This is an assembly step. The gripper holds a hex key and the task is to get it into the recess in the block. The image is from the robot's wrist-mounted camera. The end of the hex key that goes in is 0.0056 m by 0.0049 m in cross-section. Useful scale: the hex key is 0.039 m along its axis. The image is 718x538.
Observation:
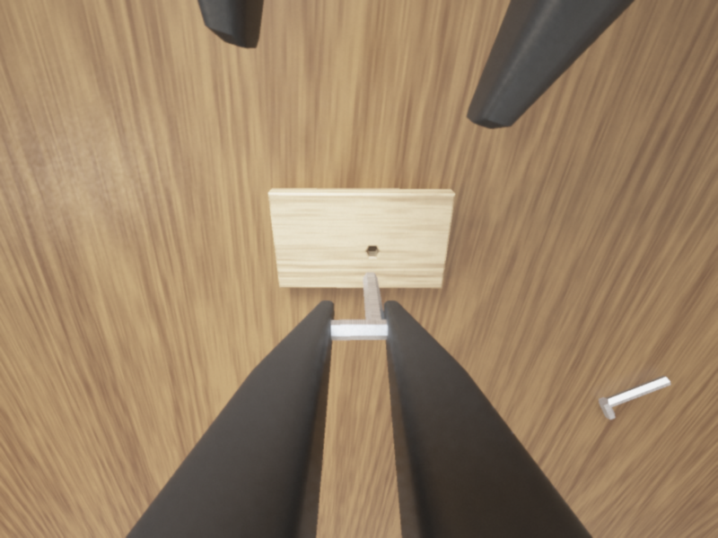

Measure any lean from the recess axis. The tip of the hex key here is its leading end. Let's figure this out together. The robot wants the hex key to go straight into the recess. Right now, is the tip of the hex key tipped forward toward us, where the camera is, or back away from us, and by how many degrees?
Back away from us, 5 degrees.

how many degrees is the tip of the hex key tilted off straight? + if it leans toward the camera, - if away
-5°

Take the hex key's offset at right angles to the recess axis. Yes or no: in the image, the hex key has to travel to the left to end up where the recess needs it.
No

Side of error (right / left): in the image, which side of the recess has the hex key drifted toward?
Left
